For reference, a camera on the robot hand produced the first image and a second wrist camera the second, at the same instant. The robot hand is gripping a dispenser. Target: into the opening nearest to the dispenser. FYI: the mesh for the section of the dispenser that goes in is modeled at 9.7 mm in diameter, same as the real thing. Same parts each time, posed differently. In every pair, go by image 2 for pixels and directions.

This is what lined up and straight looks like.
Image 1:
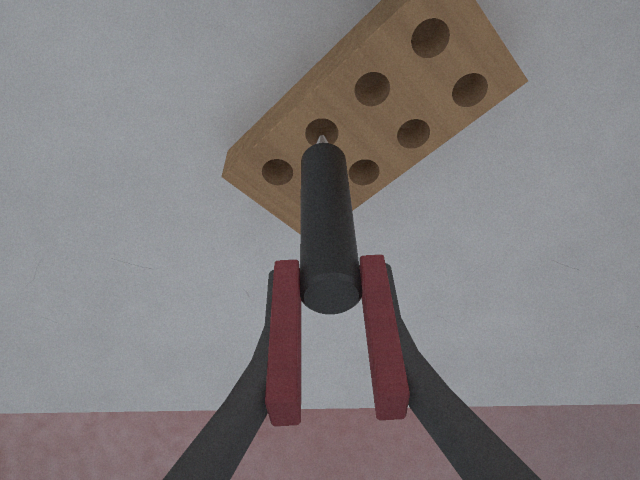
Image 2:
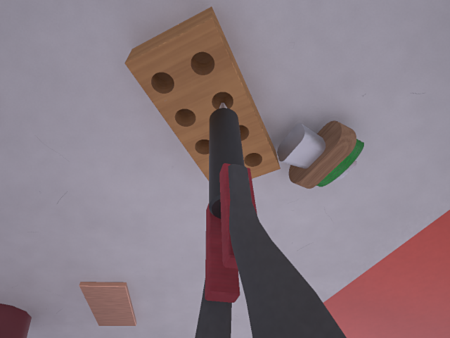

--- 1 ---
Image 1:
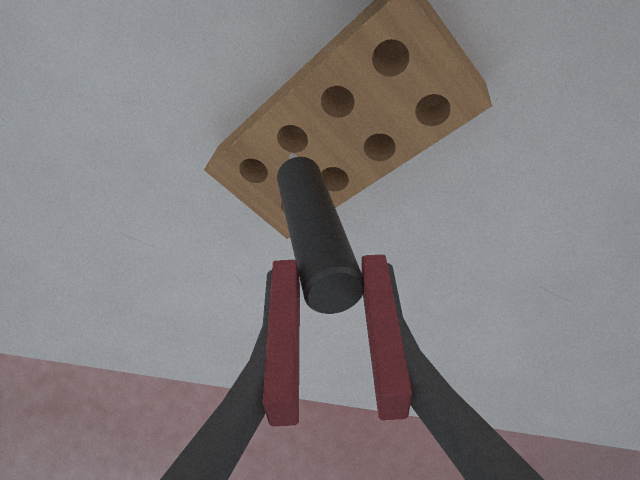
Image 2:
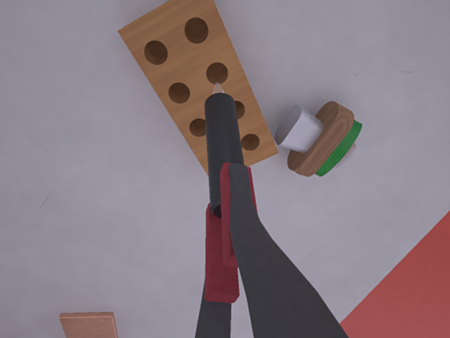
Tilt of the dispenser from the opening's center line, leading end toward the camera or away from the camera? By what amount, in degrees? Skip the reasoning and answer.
Toward, 20°
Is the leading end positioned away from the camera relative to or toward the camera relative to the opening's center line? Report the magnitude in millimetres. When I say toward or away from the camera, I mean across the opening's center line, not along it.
Away, 2.1 mm
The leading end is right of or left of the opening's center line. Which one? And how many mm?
Left, 1.1 mm

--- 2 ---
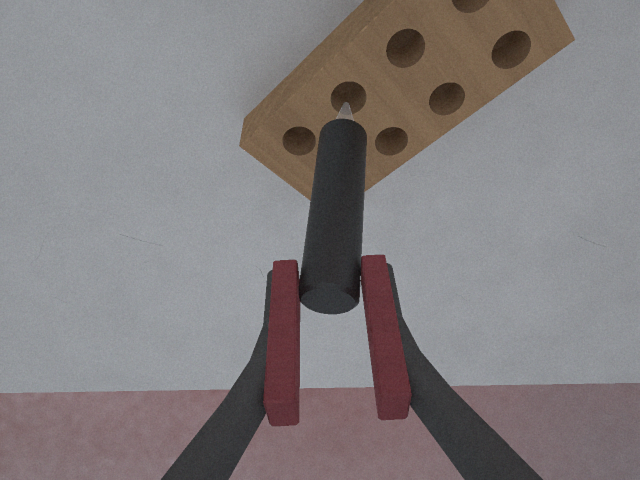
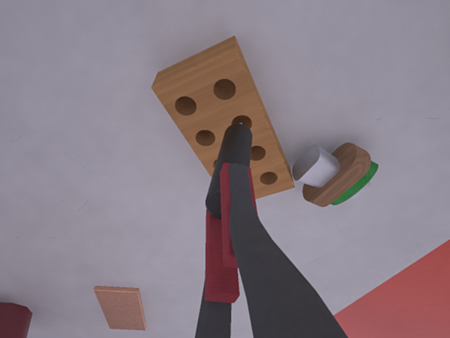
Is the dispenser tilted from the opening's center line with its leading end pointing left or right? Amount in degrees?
Right, 6°
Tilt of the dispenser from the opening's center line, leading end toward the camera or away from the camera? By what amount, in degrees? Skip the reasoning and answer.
Away, 10°
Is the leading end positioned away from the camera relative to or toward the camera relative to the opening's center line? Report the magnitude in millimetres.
Toward, 1.3 mm
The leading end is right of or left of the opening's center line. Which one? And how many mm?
Left, 0.7 mm
